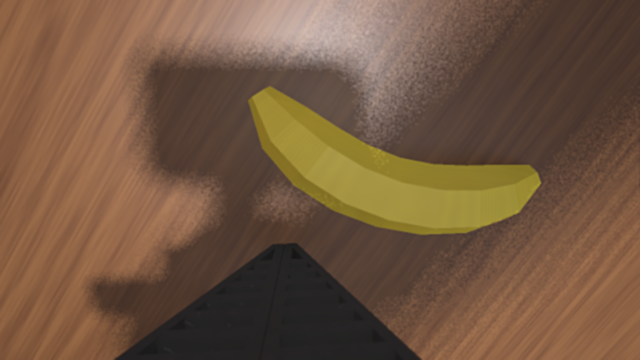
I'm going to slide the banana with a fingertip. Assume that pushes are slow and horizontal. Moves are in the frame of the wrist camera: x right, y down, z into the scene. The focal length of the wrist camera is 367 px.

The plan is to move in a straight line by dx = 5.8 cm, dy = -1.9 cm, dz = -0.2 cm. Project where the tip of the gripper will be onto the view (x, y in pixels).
[430, 212]

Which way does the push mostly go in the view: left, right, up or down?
right

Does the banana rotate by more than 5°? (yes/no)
yes

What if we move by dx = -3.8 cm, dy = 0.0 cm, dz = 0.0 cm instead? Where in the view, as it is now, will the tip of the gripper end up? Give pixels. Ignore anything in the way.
[190, 259]

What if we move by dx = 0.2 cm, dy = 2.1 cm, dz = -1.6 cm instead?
[285, 328]

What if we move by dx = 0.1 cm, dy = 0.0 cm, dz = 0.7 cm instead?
[289, 255]
